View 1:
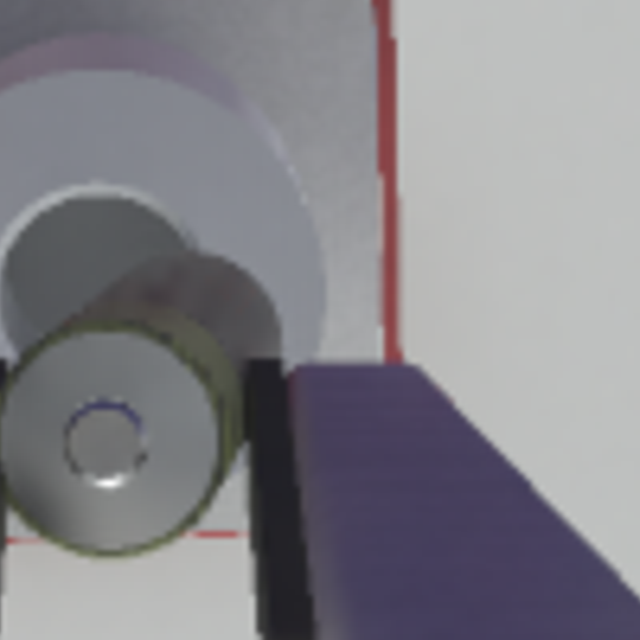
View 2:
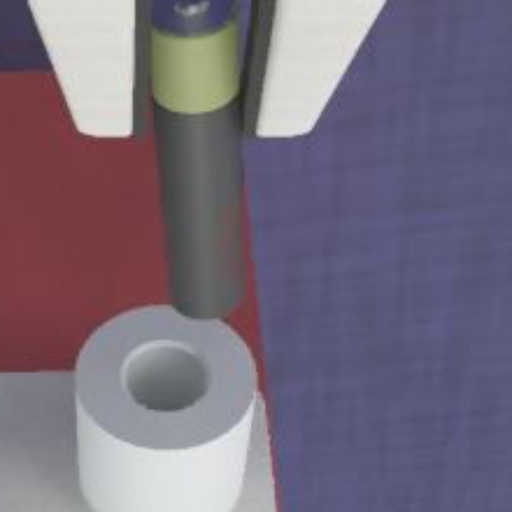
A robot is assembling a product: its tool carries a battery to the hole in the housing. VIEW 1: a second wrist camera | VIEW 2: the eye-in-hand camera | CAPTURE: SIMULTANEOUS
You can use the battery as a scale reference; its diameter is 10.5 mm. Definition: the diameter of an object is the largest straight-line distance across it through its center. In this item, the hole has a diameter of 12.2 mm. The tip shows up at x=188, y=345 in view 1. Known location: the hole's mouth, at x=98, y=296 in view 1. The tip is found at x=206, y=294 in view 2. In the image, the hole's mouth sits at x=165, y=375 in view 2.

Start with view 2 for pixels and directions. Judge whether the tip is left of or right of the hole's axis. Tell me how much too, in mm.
5 mm right
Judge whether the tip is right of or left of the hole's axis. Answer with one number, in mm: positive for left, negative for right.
-5
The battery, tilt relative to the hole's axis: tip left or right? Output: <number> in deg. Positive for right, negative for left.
5.8
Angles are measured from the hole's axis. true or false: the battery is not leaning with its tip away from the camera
true
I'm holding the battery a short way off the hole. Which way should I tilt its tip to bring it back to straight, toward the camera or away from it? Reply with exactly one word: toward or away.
away
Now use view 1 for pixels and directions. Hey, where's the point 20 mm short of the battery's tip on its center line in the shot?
x=156, y=382
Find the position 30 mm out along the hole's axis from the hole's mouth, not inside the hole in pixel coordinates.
x=93, y=384
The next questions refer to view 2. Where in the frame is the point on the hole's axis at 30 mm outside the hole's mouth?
x=173, y=232
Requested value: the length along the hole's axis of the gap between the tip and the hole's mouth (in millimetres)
18
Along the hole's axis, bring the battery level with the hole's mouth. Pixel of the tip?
x=199, y=375
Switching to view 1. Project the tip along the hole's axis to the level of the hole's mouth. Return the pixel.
x=183, y=295
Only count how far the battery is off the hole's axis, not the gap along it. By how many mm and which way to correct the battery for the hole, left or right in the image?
5 mm left
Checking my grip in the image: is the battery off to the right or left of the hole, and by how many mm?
Right, 5 mm
